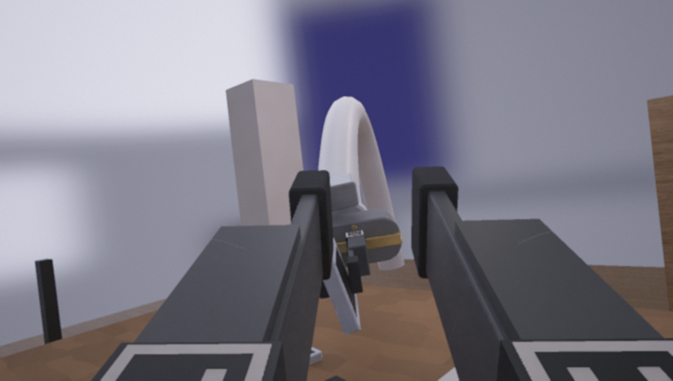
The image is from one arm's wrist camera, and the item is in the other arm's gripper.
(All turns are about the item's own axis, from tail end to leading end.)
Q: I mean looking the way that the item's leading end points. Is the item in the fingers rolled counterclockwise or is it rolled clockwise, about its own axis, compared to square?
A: clockwise
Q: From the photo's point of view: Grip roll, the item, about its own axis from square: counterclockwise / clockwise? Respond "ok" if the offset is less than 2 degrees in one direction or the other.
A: counterclockwise
